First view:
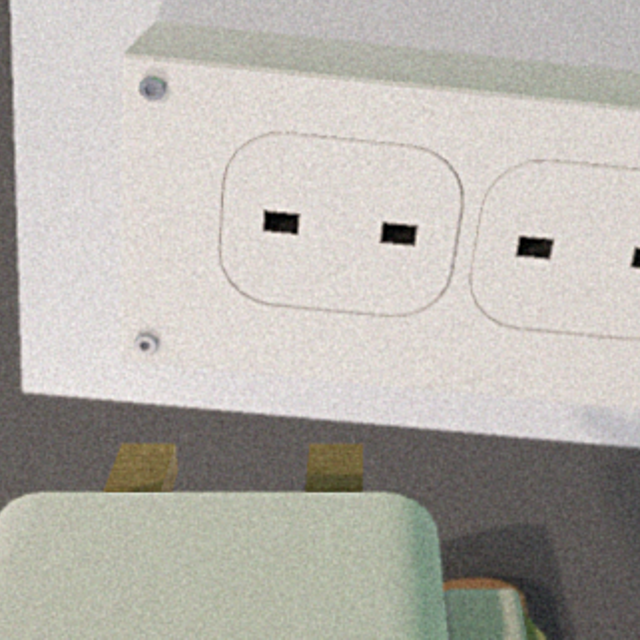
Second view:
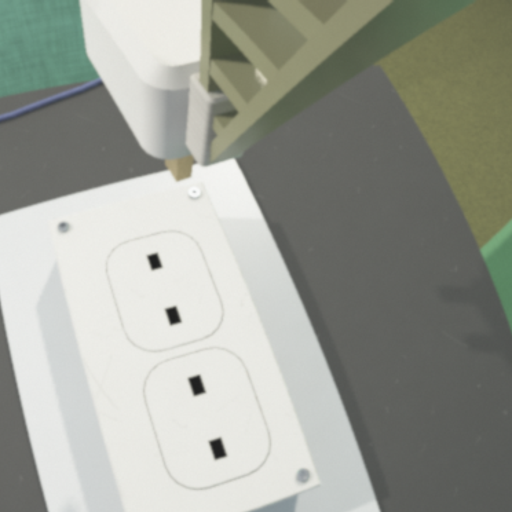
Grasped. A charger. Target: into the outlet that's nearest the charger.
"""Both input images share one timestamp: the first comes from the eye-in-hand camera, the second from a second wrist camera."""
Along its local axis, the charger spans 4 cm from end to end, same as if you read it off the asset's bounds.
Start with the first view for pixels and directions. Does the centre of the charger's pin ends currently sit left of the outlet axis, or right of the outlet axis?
left
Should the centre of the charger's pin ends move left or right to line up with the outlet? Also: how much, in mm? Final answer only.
right, 10 mm
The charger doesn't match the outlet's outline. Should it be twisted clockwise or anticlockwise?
clockwise
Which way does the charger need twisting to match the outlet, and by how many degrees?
Clockwise, 6°
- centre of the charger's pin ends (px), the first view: (243, 454)
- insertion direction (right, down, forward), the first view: [0.00, -0.36, 0.93]
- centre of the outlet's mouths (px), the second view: (163, 287)
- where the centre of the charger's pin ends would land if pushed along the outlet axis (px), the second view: (157, 264)
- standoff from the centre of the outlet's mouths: 66 mm
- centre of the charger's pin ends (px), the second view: (159, 139)
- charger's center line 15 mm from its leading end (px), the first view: (225, 549)
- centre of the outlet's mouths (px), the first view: (340, 228)
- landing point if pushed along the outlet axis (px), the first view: (289, 220)
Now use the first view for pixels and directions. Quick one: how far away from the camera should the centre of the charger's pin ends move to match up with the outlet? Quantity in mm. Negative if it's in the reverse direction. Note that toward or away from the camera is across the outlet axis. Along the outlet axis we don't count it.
0
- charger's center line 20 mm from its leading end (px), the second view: (159, 79)
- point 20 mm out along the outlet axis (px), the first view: (336, 279)
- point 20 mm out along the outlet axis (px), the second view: (165, 261)
